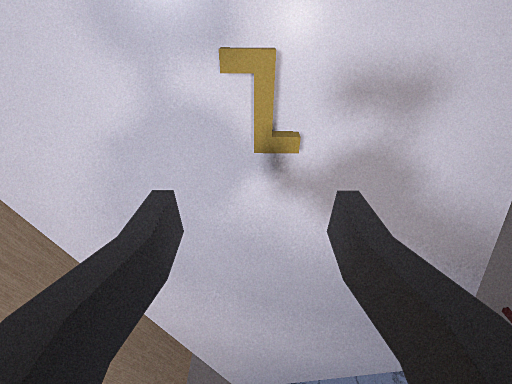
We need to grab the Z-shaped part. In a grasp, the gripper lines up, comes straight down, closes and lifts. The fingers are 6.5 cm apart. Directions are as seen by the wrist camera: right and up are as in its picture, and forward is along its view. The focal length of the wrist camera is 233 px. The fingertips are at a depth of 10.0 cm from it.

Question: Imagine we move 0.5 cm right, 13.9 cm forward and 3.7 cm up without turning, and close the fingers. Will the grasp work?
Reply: No

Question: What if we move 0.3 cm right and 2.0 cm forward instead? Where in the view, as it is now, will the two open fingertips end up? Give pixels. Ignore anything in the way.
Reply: [199, 208] and [325, 209]

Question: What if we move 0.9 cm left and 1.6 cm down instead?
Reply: [157, 250] and [310, 250]
